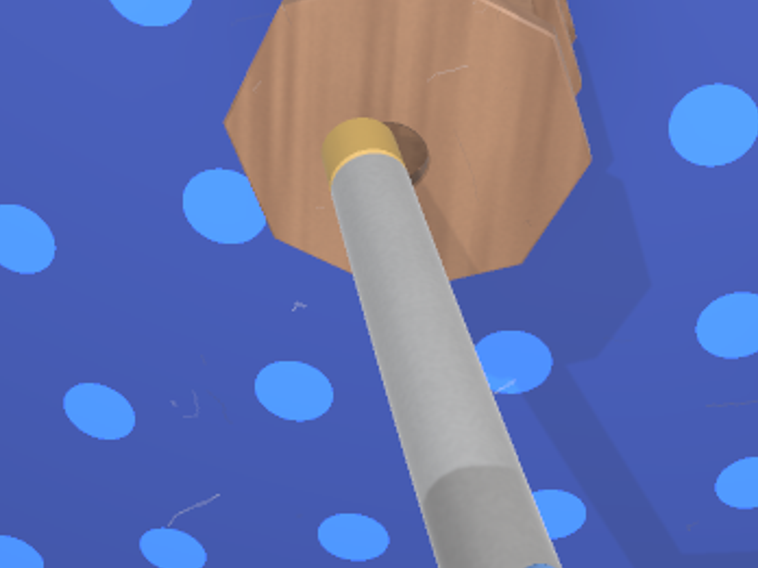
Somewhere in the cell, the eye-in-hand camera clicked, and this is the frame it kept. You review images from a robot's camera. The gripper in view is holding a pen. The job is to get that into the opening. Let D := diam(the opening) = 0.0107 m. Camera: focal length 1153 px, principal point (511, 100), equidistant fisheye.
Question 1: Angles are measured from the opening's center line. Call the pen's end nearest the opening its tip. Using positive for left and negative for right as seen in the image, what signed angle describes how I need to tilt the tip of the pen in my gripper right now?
-17°
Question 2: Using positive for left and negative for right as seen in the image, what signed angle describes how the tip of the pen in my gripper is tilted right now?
17°
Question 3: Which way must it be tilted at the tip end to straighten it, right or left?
right
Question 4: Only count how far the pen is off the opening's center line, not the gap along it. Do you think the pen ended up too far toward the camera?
Yes
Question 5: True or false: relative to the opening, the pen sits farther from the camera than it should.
False
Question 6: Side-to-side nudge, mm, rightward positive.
4 mm
